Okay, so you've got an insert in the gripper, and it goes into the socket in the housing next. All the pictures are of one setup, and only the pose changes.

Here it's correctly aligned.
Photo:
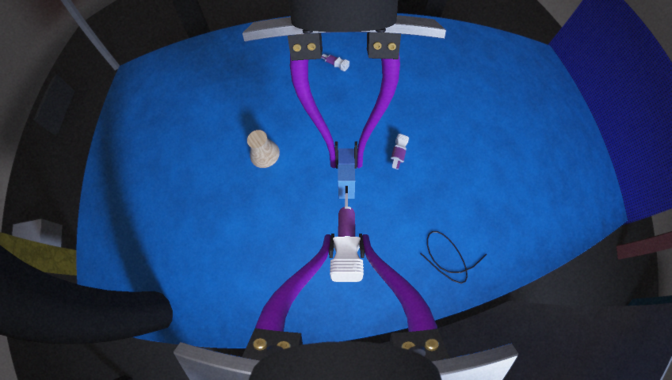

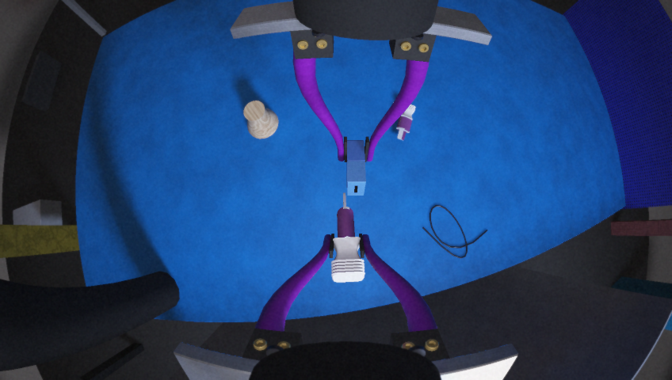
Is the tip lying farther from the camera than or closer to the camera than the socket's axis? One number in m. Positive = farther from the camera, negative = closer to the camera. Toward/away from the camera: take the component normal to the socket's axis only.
0.0094

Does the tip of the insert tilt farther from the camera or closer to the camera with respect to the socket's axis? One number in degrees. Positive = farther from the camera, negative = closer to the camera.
10.9

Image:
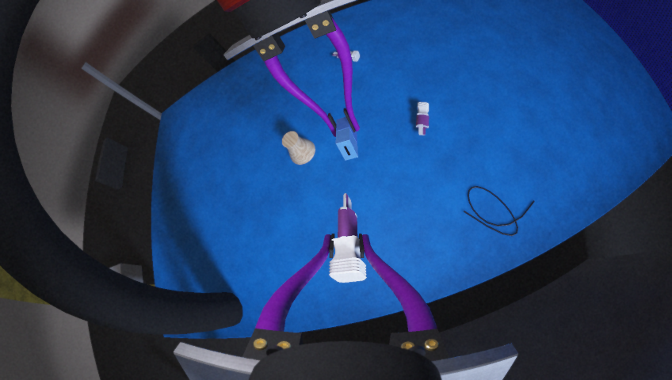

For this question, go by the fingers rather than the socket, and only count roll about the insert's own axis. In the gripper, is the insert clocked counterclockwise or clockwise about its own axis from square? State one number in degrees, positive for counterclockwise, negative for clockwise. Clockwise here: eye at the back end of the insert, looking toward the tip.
20.3

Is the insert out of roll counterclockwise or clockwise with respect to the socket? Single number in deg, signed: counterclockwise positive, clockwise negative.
0.0

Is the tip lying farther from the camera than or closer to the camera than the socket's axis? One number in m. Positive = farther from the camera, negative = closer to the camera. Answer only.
-0.0001

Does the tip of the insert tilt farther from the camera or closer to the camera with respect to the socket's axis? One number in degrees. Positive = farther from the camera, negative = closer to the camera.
0.1

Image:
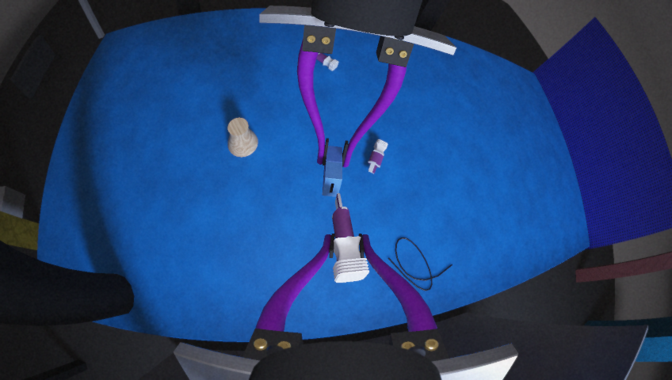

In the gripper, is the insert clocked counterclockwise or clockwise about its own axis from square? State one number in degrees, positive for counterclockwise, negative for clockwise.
-11.0

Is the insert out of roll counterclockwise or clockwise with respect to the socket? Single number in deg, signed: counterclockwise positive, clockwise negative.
-0.7

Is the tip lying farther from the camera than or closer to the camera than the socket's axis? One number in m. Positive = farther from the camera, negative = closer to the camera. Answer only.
0.0000

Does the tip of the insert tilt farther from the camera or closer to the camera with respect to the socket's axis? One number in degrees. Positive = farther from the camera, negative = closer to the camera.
-1.4

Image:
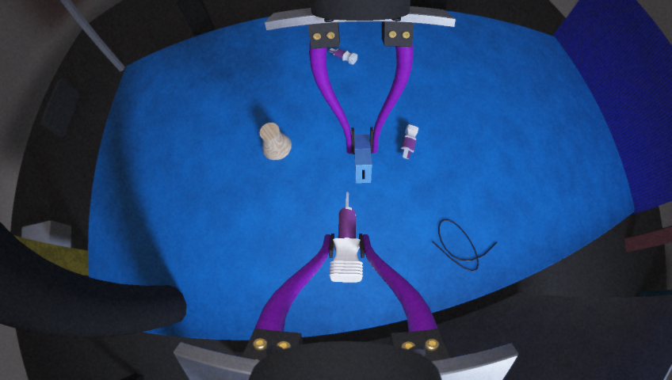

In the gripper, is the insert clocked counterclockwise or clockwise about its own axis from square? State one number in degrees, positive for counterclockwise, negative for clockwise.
0.0

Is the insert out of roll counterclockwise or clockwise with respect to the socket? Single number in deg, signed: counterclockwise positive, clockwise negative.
-2.0

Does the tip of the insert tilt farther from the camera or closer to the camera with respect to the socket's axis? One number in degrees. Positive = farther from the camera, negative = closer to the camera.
-2.9

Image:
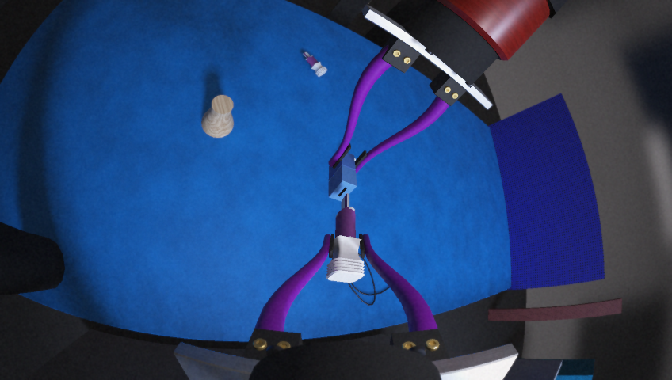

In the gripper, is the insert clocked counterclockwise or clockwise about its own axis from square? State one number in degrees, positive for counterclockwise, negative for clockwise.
-22.8

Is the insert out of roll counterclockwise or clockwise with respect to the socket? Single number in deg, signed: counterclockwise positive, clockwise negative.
8.5

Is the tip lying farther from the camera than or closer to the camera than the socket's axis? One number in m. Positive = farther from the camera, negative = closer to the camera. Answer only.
-0.0032

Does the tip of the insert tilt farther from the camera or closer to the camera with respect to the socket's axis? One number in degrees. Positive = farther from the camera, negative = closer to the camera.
-2.8

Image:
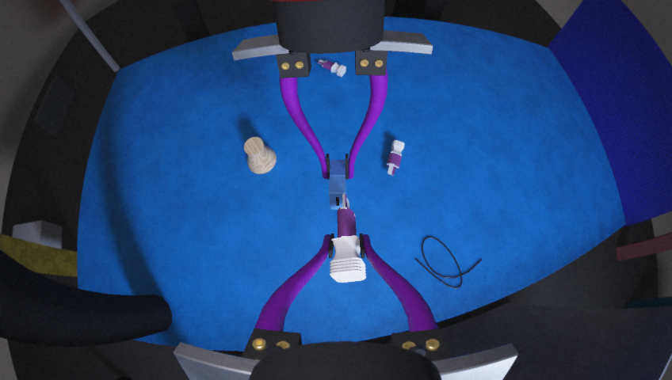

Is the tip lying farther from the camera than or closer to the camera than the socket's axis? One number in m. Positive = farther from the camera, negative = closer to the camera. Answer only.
-0.0091

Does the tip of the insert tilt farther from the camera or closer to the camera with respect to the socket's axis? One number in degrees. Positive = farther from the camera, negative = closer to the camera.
0.2

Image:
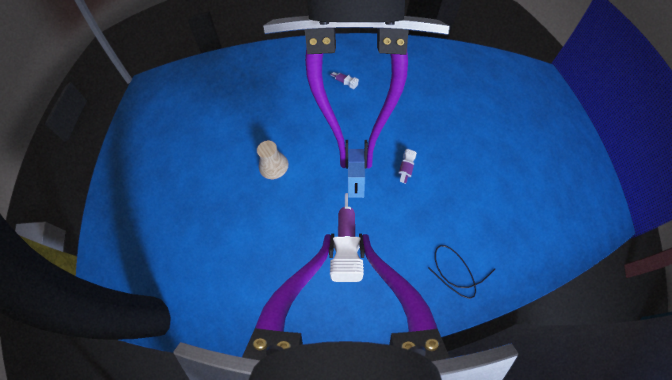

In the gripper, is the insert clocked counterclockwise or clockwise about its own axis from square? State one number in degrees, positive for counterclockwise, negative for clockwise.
0.0

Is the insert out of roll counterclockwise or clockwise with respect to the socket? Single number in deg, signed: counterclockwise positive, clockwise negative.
-0.5

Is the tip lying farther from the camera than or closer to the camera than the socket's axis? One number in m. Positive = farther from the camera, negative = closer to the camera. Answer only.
0.0019

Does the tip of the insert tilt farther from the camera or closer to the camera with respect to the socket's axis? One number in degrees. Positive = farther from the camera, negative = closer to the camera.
-6.3
